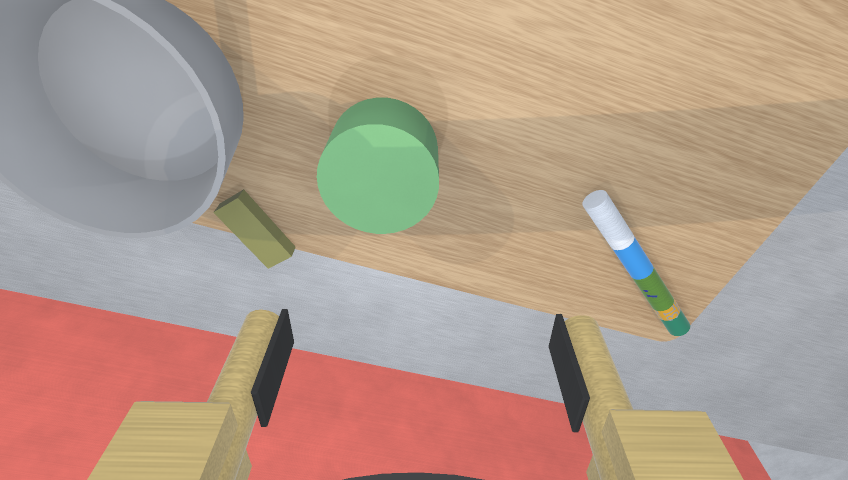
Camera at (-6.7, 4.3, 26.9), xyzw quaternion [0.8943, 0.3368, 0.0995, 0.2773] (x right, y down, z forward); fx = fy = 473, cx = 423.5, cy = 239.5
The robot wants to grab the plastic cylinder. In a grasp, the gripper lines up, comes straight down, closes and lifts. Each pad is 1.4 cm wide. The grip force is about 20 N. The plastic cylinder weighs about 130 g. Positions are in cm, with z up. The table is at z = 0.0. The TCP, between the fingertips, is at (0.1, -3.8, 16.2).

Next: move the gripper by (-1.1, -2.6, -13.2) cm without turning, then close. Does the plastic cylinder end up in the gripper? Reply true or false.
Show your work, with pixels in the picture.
Open fingertips: (307, 172) and (452, 174)
Their height above the table: 3.0 cm
Way in: clear.
The fingers overlap it by 1.3 cm from their tips.
Width at the pads: 6.5 cm
Once gripped, the pads press on it head-on.
Weight: about 130 g
Center of mass: (381, 165), 0.1 cm horizontally from the middle of where it's gripped
The pads can hold that.
Answer: true
